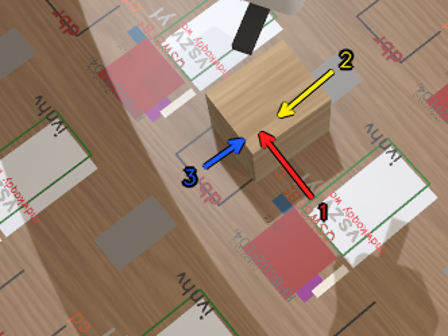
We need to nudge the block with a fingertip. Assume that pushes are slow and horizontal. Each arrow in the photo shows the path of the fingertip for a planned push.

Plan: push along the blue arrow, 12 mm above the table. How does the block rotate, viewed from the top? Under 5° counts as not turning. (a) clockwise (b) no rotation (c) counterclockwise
b
